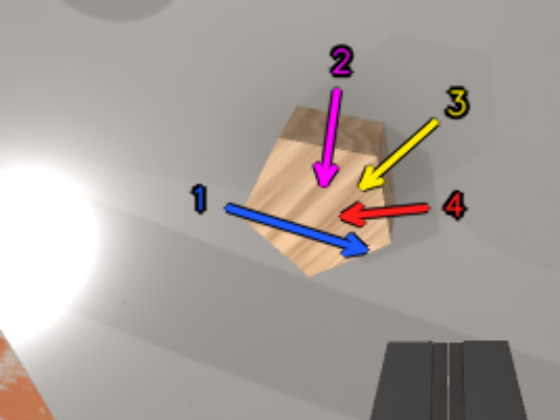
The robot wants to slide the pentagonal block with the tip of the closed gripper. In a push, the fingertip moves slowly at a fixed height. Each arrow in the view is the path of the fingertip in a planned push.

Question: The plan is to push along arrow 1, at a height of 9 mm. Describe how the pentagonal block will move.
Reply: It slides, and turns counterclockwise by about 25° (seen from above).
